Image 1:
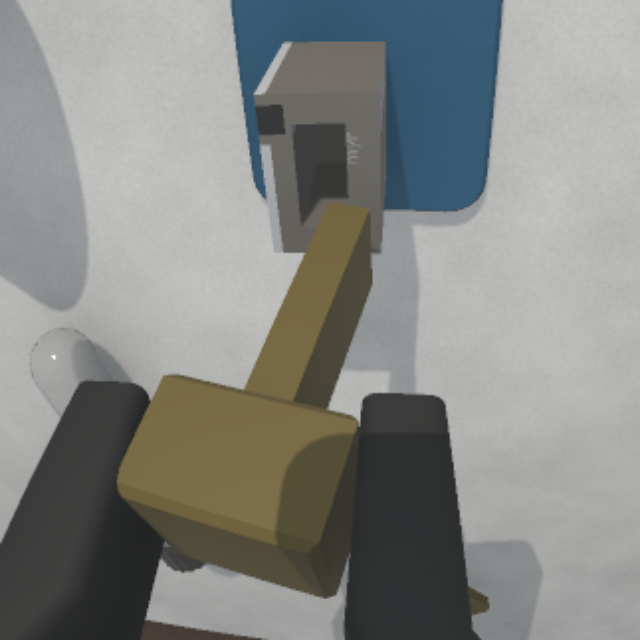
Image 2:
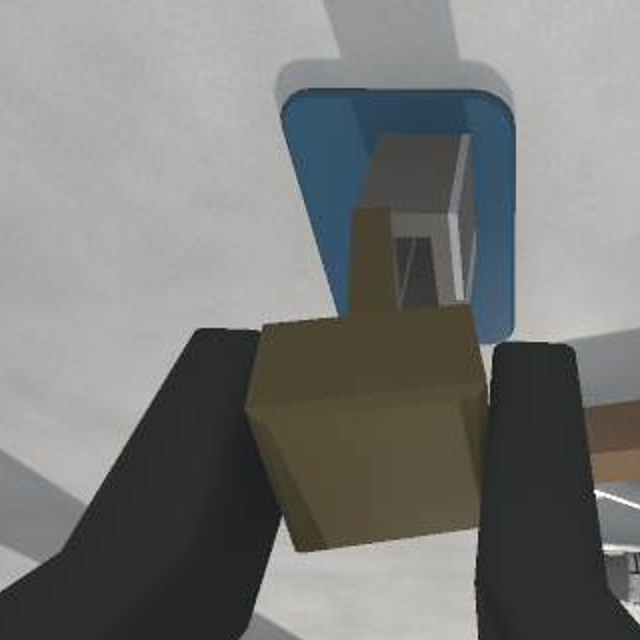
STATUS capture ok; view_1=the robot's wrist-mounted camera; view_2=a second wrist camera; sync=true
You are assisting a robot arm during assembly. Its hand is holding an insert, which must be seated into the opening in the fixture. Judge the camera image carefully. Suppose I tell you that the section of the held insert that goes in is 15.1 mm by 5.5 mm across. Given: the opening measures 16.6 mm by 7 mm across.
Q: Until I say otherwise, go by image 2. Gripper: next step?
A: Swing the insert's back end 9 degrees left and 14 degrees away from the camera, pivoting on its leading end. Shift the insert 7 mm right and 6 mm away from the camera. Then slide it straight in.
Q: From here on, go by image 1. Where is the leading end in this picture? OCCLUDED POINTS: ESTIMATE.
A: (353, 241)
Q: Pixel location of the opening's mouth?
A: (321, 178)
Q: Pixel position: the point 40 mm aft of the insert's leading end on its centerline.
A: (250, 503)
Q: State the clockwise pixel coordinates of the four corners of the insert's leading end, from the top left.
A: (337, 203), (365, 208), (368, 274), (343, 270)
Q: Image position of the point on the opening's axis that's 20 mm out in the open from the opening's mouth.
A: (302, 265)
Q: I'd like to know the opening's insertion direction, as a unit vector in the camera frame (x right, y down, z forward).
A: [0.06, -0.76, 0.65]
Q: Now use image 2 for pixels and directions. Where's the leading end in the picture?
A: (377, 250)
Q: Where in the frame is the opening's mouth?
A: (414, 276)
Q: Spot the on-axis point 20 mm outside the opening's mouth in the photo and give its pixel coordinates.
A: (394, 368)
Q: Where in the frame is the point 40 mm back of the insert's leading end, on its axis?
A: (382, 437)
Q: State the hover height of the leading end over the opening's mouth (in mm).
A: 3 mm
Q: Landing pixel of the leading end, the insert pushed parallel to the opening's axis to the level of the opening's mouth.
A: (381, 236)
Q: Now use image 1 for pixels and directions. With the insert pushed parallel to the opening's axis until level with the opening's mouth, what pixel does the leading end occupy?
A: (355, 227)
